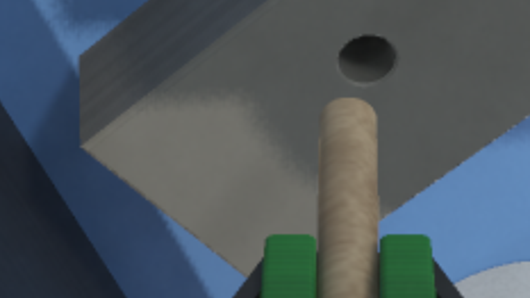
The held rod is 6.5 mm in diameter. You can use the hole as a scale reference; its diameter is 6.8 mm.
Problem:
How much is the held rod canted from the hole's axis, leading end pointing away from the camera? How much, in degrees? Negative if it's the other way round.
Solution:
1.4
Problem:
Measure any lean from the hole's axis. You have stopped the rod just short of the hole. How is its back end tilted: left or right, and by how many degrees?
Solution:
Left, 6.9°
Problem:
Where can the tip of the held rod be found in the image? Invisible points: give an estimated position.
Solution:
(348, 117)
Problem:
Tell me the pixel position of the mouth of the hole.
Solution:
(367, 60)
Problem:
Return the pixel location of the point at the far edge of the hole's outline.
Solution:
(371, 83)
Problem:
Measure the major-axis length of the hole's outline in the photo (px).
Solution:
58
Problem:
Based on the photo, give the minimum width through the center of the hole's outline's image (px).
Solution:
47
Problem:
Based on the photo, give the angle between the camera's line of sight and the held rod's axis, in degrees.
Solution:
36.7
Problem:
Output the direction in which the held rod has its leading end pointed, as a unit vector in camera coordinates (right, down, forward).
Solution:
[0.00, -0.66, 0.75]
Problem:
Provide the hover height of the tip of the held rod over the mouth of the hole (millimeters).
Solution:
9.5
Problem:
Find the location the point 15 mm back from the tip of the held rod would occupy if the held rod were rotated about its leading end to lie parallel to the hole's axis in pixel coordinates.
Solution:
(365, 200)
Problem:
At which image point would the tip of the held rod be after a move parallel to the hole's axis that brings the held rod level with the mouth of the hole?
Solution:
(338, 69)
